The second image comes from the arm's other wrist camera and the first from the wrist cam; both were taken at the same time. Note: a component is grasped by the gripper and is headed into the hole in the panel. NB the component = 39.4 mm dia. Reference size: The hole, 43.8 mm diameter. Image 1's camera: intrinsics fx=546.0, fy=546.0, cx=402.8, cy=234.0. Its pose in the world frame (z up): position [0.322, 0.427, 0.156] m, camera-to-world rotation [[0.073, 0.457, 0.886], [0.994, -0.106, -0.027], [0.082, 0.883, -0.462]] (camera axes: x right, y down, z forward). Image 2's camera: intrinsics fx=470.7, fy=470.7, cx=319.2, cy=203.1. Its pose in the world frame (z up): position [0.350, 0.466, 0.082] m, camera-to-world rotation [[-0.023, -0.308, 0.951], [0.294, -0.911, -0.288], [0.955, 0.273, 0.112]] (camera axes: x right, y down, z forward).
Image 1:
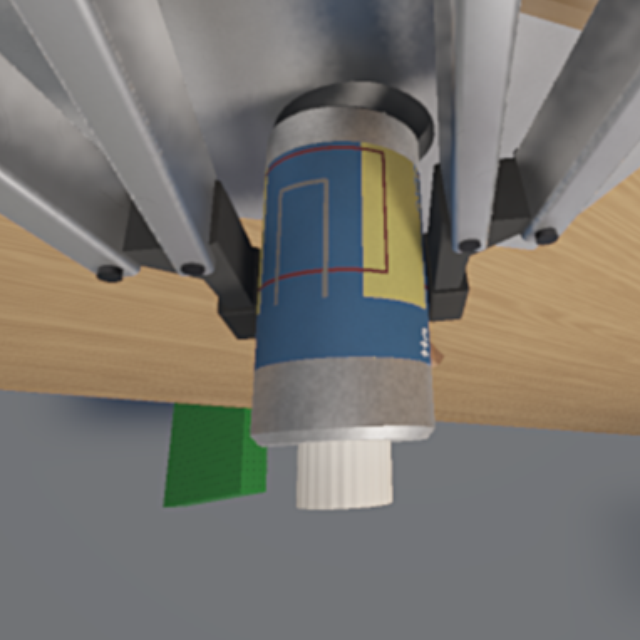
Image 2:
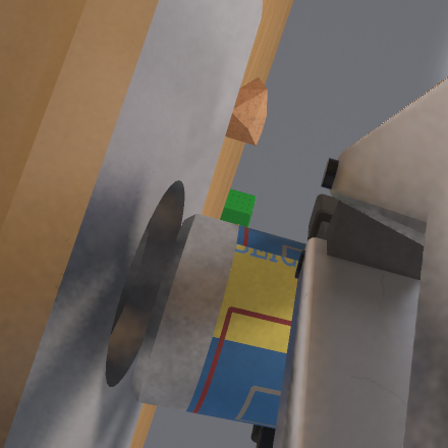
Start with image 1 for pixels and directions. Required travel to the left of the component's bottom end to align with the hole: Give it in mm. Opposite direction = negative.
-3.2
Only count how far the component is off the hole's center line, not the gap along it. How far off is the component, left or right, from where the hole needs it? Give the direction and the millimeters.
3.2 mm left
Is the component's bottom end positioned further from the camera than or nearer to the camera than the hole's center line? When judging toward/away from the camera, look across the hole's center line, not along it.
Nearer
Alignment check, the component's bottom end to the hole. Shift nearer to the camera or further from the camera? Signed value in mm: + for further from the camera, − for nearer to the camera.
2.0
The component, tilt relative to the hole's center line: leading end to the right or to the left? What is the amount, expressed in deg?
2° right
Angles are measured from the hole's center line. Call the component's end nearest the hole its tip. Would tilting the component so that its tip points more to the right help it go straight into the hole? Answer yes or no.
no
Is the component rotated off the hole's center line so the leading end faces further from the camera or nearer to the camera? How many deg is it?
6° nearer
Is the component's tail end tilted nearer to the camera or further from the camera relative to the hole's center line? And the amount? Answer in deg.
6° further
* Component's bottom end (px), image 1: [343, 144]
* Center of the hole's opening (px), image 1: [355, 138]
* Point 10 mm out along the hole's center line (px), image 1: [356, 169]
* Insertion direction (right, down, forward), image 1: [-0.08, -0.88, 0.46]
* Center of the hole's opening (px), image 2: [151, 279]
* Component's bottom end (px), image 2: [159, 300]
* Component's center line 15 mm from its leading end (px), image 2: [229, 316]
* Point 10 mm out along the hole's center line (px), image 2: [197, 291]
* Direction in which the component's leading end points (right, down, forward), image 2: [-0.93, -0.28, -0.22]
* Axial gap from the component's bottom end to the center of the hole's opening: 3.2 mm
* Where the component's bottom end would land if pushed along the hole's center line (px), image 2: [144, 296]
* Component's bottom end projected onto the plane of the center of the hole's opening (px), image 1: [343, 134]
